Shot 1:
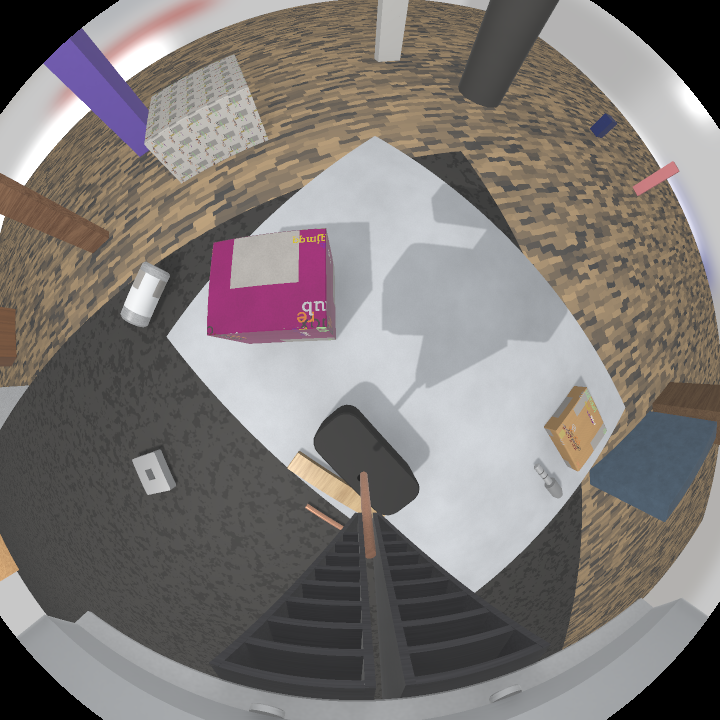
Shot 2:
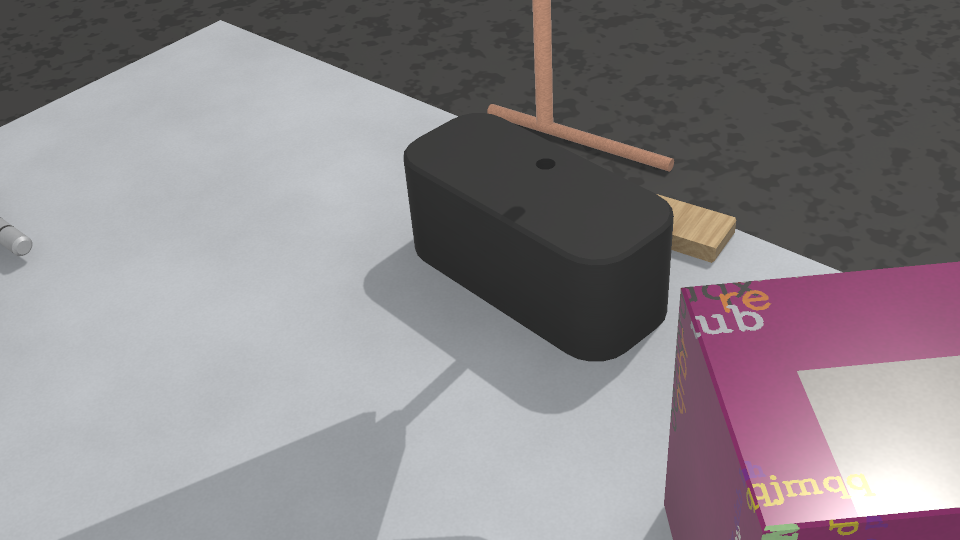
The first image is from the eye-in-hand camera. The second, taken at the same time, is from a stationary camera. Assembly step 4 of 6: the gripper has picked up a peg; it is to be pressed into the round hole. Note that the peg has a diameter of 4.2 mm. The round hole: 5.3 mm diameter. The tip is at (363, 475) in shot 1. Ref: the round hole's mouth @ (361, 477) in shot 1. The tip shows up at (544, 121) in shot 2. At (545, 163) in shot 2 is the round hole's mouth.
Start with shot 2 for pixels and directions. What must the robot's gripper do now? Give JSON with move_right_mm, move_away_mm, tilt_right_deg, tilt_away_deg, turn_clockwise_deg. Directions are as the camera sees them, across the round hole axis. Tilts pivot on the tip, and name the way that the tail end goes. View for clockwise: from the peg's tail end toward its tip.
{"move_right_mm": -0.1, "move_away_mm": 10.4, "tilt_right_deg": 0, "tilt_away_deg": 0, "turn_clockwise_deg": 0}
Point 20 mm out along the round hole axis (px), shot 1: (362, 491)
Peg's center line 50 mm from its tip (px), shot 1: (367, 524)
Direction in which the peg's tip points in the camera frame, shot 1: [0.00, 0.00, 1.00]
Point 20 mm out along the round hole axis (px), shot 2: (543, 98)
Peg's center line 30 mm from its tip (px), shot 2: (541, 9)
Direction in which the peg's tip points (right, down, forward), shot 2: [0.06, 0.77, 0.64]
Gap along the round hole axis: 19.5 mm
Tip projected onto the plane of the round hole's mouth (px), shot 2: (546, 186)
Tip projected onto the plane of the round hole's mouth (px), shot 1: (362, 462)
